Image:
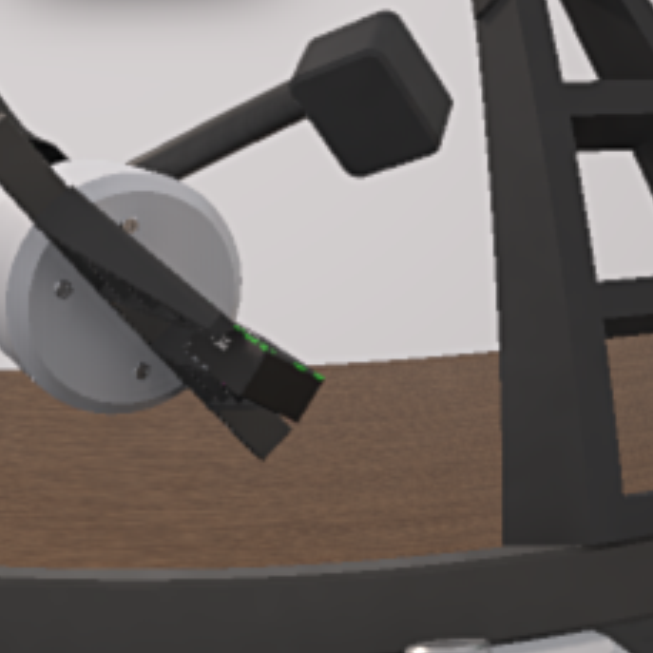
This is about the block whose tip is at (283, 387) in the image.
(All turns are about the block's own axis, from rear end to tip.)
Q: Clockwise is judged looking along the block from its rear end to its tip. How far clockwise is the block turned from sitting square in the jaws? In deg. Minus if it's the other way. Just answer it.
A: 17

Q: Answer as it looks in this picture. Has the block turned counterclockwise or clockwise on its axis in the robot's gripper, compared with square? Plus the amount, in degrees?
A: 17 degrees counterclockwise

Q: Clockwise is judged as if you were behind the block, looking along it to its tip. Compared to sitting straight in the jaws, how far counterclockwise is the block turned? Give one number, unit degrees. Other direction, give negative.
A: -17

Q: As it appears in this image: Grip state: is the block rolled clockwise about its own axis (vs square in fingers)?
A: No
